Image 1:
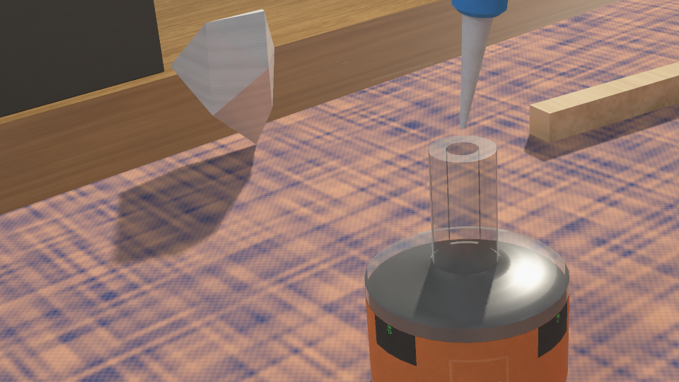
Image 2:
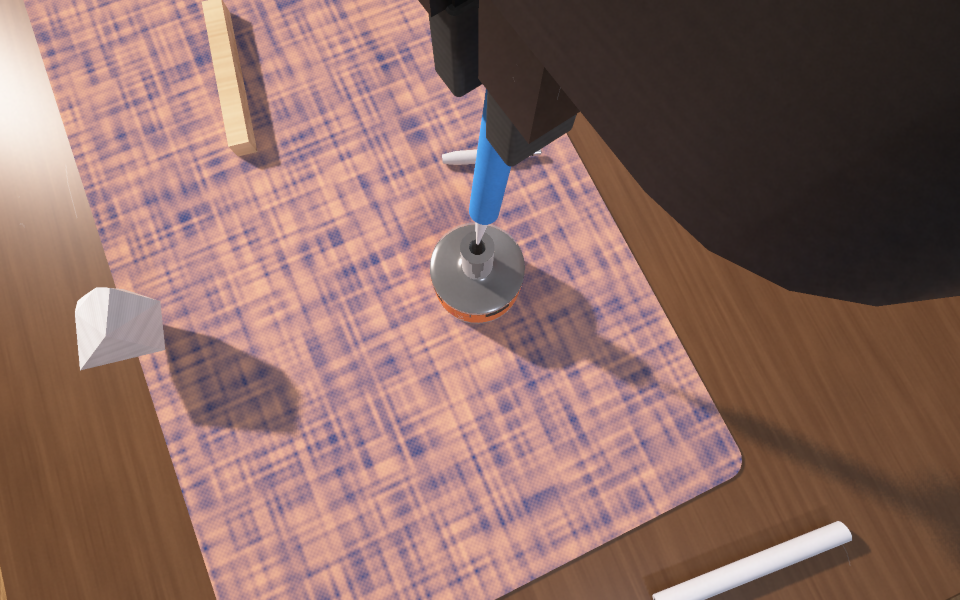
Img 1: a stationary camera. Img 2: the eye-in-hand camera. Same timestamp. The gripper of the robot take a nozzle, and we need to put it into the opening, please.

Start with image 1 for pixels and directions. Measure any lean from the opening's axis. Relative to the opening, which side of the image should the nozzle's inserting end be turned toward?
Right
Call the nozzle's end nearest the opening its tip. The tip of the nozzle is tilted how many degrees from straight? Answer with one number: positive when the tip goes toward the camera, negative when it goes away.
-2°
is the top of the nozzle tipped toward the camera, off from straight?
yes
